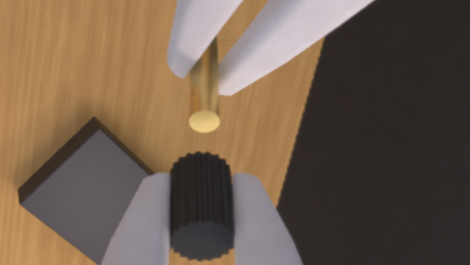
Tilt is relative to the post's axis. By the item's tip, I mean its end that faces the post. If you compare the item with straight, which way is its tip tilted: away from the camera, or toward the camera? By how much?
Away from the camera, 3 degrees
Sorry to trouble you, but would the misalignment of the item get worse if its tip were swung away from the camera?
Yes
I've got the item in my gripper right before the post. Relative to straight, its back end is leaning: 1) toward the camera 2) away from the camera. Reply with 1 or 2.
1
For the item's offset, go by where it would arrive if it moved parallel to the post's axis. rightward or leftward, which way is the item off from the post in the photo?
leftward
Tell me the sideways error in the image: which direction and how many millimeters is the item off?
Left, 1 mm
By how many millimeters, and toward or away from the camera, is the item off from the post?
4 mm away from the camera.
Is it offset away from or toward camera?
Away
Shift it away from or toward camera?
Toward
